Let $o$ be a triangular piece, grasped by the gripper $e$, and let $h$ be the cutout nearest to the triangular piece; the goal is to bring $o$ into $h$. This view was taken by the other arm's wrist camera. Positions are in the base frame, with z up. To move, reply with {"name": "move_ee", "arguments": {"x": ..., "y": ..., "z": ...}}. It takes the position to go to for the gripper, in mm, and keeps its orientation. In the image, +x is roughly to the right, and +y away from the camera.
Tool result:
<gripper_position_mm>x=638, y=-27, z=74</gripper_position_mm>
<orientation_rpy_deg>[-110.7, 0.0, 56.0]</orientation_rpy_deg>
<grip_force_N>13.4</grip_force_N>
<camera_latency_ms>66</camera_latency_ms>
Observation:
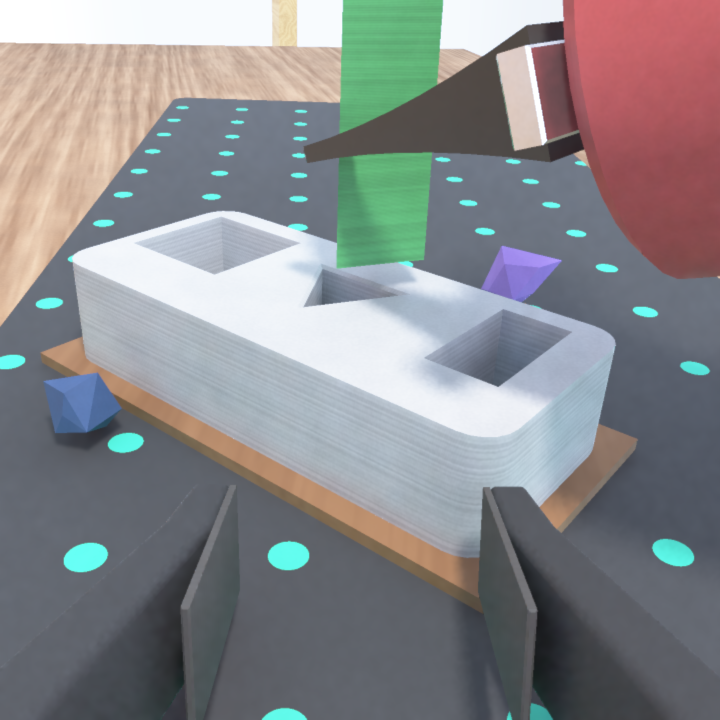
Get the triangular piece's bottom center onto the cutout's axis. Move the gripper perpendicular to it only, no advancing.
{"name": "move_ee", "arguments": {"x": 631, "y": -32, "z": 74}}
